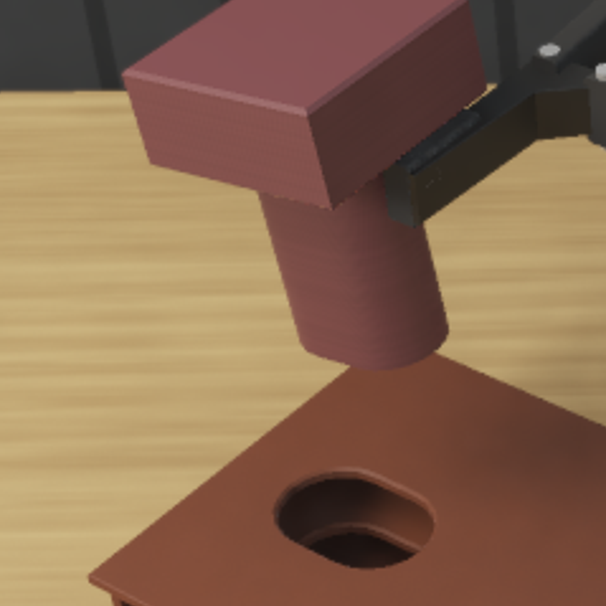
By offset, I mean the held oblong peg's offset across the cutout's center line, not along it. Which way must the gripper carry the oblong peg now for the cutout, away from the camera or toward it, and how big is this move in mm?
Toward the camera, 10.2 mm.

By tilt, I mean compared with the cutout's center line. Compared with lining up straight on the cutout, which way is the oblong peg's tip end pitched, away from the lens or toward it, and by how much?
Toward the lens, 5.3°

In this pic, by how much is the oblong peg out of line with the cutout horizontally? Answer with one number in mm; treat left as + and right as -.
-10.1 mm

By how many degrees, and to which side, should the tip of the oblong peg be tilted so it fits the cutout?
5.9° to the left

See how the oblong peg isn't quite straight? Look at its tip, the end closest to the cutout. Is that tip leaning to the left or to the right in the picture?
Right

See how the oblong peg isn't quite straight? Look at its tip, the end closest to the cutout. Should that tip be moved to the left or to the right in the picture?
Left
